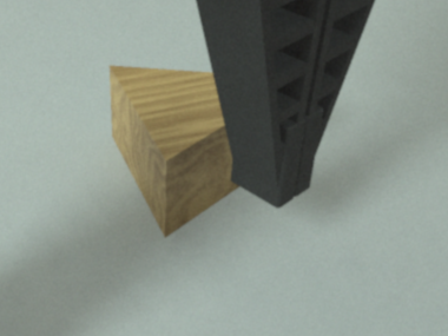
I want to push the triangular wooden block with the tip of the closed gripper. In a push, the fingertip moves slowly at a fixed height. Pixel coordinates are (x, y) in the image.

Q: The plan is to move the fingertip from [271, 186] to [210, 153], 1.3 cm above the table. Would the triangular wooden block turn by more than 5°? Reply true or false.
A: false

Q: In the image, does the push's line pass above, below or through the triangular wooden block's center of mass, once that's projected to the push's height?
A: Through it

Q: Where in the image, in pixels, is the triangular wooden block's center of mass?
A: [190, 136]
